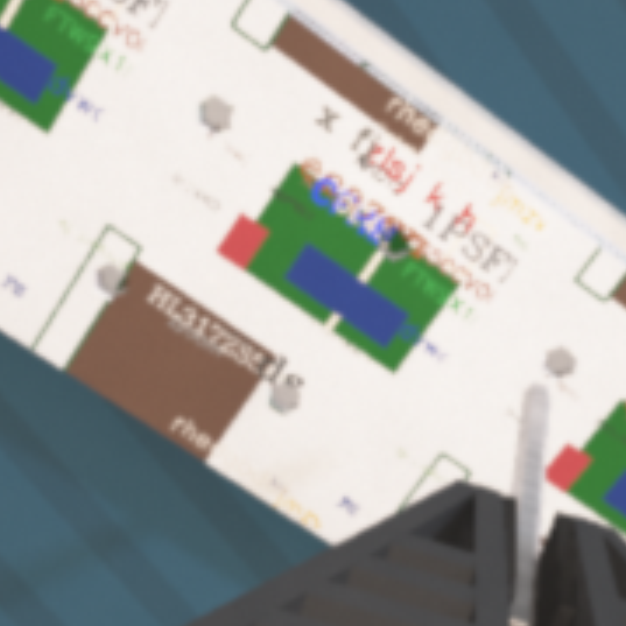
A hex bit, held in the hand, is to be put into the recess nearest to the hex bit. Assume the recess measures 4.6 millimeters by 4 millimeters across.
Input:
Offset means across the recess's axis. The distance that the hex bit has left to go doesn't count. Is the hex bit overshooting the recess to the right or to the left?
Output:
left
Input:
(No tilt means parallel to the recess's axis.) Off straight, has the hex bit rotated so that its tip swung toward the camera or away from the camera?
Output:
Away from the camera
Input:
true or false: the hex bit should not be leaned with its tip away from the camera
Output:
true
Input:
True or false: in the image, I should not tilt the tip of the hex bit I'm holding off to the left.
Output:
False
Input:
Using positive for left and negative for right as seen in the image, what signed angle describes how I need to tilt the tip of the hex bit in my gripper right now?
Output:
1.6°
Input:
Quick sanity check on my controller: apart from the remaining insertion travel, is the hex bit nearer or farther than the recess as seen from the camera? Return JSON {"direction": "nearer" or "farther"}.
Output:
{"direction": "farther"}
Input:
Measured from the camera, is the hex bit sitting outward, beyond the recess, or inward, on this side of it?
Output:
Outward
